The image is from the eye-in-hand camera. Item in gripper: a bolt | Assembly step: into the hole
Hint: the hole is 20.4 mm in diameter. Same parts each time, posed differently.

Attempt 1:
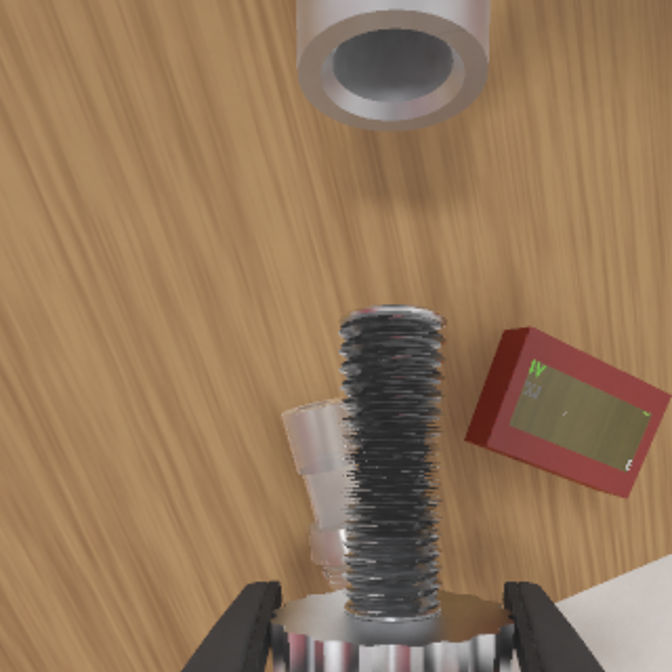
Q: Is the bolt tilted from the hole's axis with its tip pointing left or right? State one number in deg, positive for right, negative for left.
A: 0
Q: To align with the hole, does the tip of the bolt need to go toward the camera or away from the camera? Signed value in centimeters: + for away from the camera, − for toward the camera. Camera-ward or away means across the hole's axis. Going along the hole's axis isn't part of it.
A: 0.0
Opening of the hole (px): [392, 80]

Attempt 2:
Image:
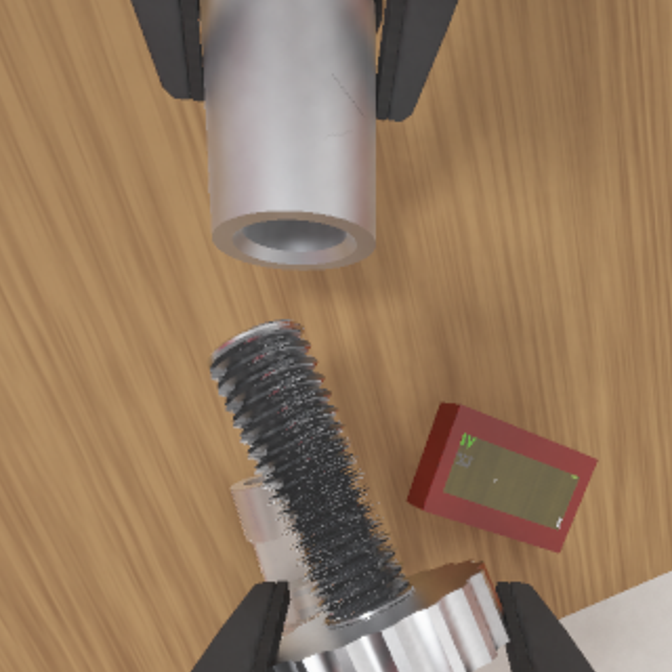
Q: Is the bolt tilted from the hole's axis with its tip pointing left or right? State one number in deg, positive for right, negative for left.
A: -22
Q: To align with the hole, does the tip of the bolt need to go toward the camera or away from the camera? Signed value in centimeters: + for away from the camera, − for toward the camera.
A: 0.9
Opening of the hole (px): [295, 244]

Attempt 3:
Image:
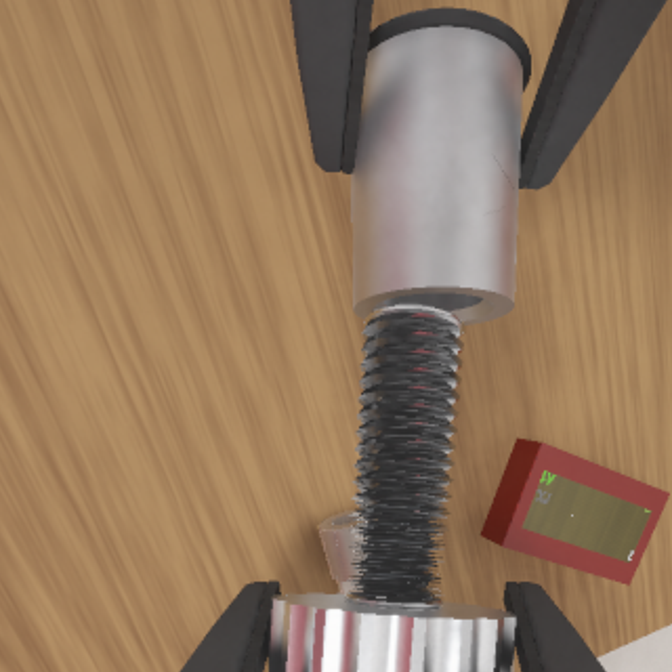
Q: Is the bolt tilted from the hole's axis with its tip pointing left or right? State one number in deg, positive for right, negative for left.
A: 4
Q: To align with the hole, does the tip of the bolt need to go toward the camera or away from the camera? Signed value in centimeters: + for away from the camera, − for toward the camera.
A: 0.5
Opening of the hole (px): [432, 310]

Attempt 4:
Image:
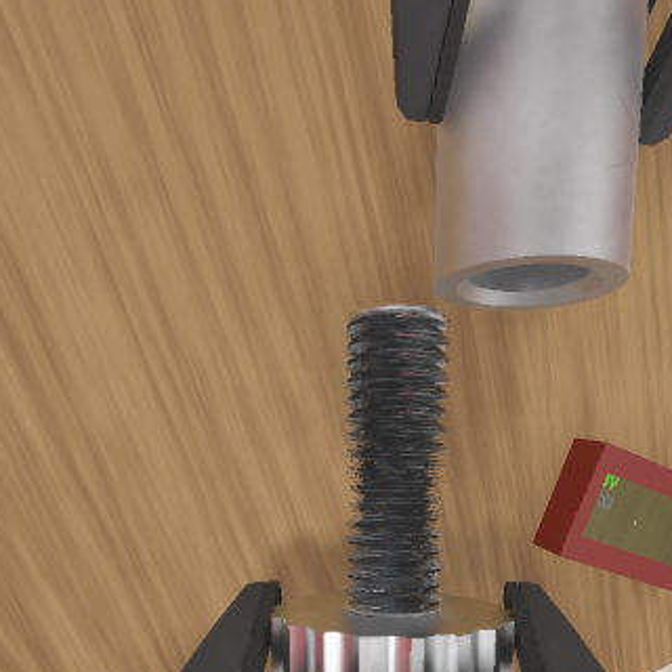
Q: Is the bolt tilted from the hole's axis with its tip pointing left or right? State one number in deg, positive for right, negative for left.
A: 1
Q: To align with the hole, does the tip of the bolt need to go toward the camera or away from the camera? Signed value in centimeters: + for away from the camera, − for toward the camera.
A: -0.5
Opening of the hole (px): [528, 287]

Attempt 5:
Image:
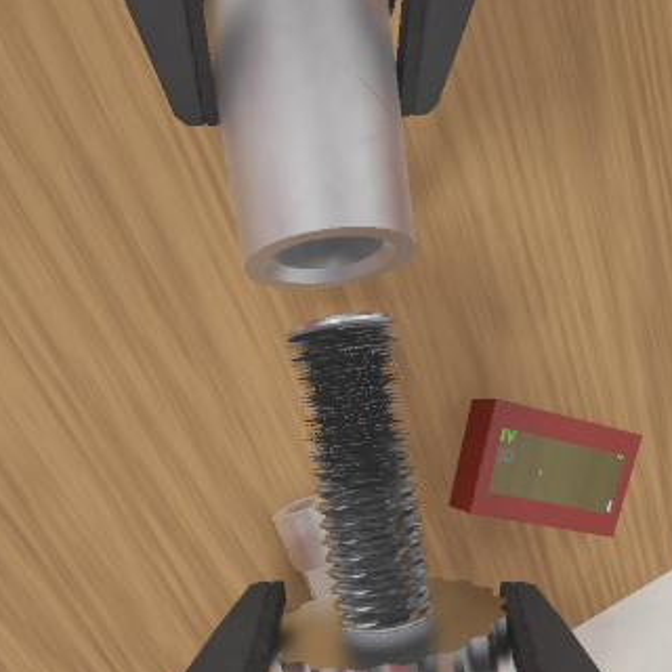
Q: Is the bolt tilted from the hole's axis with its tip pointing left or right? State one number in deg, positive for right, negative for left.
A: -1
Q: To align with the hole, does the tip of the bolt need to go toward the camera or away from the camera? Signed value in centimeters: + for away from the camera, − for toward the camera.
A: 1.0
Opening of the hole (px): [330, 261]

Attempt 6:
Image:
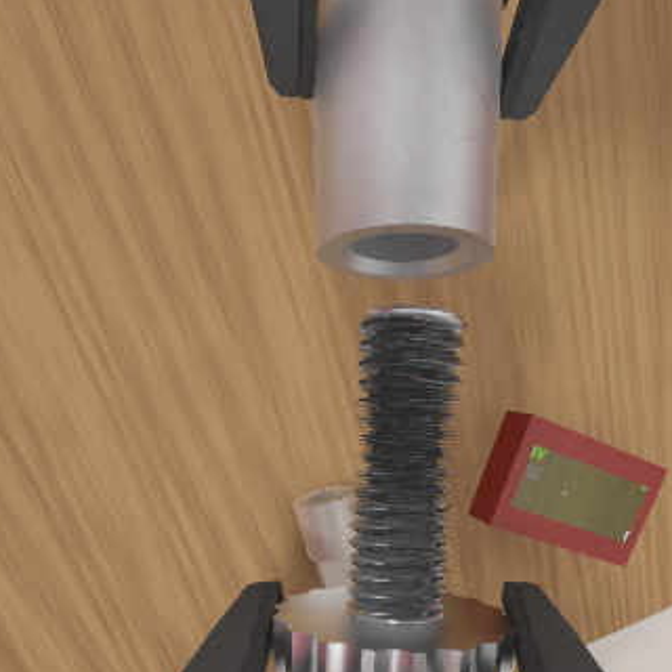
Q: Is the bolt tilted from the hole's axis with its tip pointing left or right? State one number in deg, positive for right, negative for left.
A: 3
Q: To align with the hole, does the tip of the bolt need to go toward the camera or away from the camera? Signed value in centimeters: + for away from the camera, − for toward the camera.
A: 0.4
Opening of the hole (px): [404, 256]

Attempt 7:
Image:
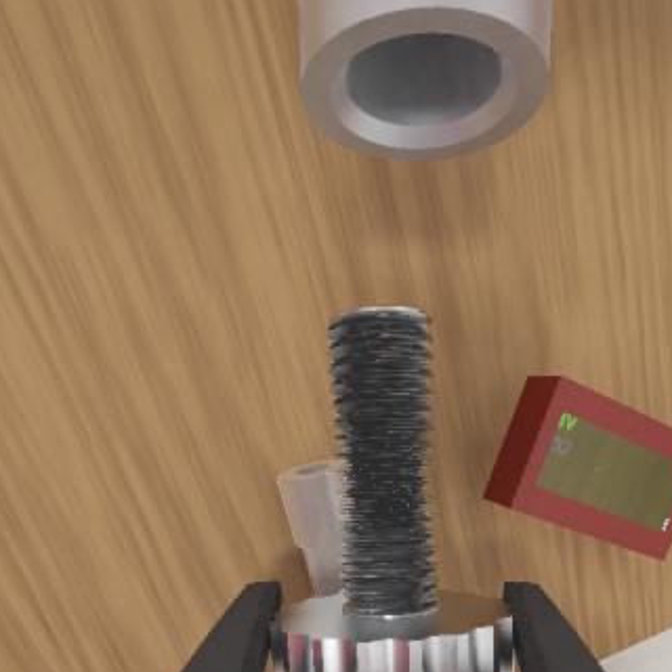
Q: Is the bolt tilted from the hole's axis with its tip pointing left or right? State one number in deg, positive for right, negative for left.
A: -2
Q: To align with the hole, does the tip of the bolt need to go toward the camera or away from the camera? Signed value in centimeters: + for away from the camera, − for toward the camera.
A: -2.8
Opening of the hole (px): [422, 99]

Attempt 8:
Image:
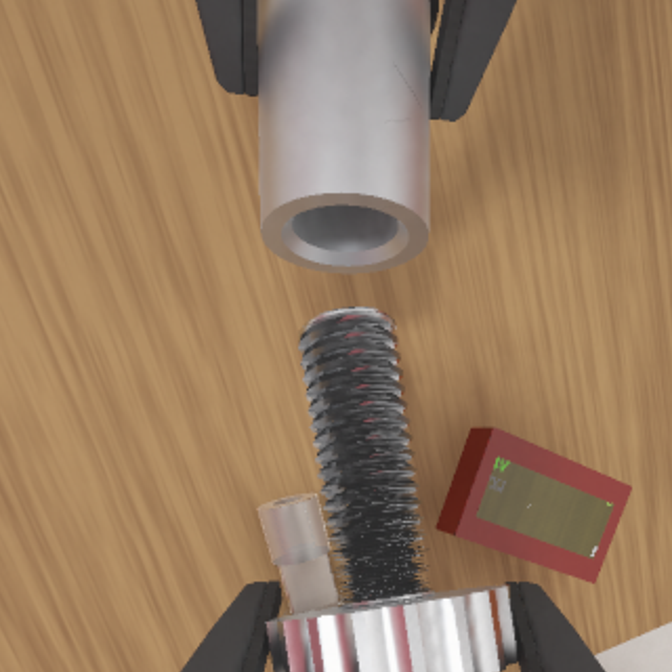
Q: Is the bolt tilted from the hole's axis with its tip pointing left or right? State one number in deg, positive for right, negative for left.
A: -8
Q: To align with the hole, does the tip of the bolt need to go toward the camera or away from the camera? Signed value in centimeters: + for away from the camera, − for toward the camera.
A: -0.2
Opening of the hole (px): [345, 238]
